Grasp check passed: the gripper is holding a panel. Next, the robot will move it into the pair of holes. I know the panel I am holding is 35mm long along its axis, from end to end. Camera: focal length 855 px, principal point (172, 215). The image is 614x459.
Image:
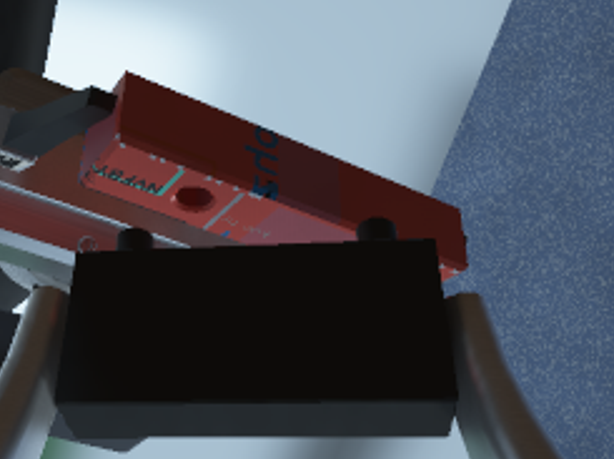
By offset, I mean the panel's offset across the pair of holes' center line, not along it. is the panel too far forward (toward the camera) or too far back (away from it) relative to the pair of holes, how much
too far forward, 19 mm
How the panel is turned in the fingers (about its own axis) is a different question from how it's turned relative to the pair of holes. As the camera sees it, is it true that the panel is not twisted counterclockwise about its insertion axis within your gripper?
No
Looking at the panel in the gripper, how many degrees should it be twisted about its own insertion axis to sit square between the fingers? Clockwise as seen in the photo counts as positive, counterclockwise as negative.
4.8°
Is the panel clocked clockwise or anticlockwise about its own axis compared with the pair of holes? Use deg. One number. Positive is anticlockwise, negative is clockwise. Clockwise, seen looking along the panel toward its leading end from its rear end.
37.6
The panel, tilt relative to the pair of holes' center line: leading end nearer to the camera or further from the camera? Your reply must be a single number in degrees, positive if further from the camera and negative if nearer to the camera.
2.7
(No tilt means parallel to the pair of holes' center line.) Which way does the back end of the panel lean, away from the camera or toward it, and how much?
Toward the camera, 2.7 degrees.
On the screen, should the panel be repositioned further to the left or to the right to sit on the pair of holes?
It should be repositioned further to the right.
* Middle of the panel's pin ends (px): (253, 231)
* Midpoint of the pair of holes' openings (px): (284, 233)
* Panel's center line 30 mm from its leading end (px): (252, 388)
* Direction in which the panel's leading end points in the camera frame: [0.06, -0.80, 0.59]
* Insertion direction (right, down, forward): [0.06, -0.83, 0.56]
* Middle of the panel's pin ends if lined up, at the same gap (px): (285, 284)
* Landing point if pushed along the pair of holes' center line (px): (253, 177)
